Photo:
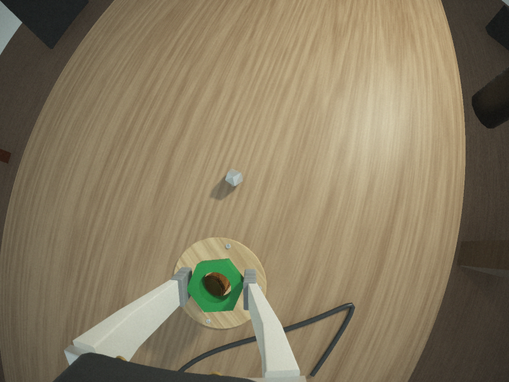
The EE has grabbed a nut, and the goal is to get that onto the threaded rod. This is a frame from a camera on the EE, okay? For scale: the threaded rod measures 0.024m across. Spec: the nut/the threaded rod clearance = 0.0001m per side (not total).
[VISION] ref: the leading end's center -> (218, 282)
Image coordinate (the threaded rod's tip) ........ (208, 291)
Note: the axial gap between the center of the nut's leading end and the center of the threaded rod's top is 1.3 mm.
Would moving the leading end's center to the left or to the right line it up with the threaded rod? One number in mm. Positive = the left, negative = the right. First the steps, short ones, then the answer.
Leading end at (218, 282), threaded rod at (208, 291)
Gap along the axis ≈ 1.3 mm
Pushed straight on, it lands at (219, 281)
Its miss has a component of 10.8 px to the right
Scale that way ≈ 1.17 px/mm
Offset = 10.8 / 1.17 = 9.2 mm
Final answer: +9.2
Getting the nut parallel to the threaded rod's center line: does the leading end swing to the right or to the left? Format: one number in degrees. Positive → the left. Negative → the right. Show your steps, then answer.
Leading end at (218, 282)
20 mm back along its center line: (214, 287)
If it were straight, that would be at (213, 287)
The difference has a component of 1.5 px to the right
At about 1.31 px/mm, that's 1.5 / 1.31 = 1.1 mm
Its tail end leans asin(1.1 / 20) = 3° that way, so its leading end points to the left
Final answer: -3
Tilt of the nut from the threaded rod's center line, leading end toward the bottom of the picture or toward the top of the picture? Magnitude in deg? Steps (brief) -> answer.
Leading end at (218, 282)
20 mm back along its center line: (214, 287)
If it were straight, that would be at (213, 287)
The difference has a component of 0.5 px toward the bottom of the picture
At about 1.28 px/mm, that's 0.5 / 1.28 = 0.4 mm
Its tail end leans asin(0.4 / 20) = 1° that way, so its leading end points toward the top of the picture
Final answer: 1° up
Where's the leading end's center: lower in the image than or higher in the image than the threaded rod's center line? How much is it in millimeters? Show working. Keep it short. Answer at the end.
Leading end at (218, 282), threaded rod at (208, 291)
Gap along the axis ≈ 1.3 mm
Pushed straight on, it lands at (219, 281)
Its miss has a component of 10.2 px toward the top of the picture
Scale that way ≈ 1.14 px/mm
Offset = 10.2 / 1.14 = 8.9 mm
Final answer: 8.9 mm higher
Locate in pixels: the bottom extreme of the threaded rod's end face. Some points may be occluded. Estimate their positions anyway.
(208, 303)
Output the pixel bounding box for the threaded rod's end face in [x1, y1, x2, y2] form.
[196, 279, 221, 303]
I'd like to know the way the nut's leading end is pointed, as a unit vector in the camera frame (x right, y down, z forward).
[0.00, 0.15, 0.99]
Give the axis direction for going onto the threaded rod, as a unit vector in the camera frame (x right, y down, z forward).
[0.06, 0.17, 0.98]
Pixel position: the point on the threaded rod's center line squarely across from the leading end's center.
(208, 291)
